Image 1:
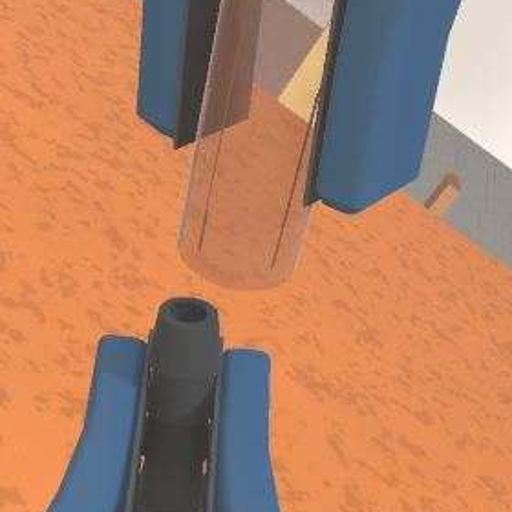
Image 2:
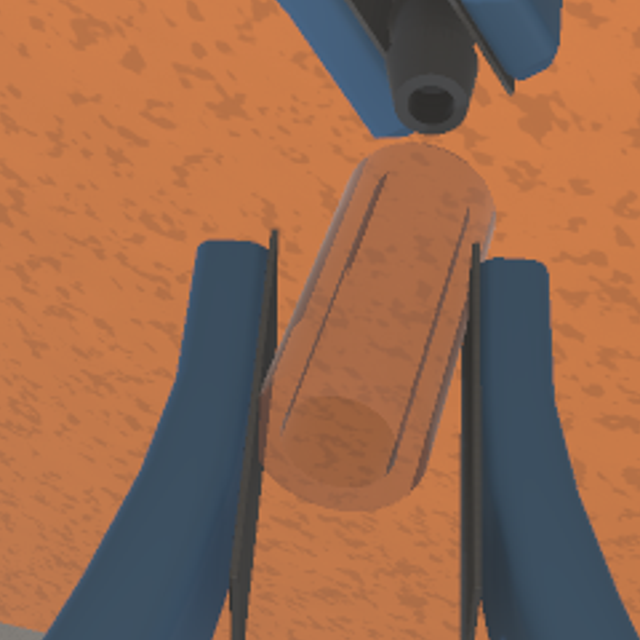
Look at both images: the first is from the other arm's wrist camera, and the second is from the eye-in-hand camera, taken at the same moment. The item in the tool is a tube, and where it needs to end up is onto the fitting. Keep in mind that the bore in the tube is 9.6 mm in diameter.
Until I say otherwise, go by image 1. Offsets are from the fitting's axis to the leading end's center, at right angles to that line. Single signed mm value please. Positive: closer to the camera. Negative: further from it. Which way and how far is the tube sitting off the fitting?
-7
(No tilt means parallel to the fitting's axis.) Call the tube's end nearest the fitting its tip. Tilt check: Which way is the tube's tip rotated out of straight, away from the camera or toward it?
The tip is rotated 11° away from the camera.
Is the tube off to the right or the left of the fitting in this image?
The right
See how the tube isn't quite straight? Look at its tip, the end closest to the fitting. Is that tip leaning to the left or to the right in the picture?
Left
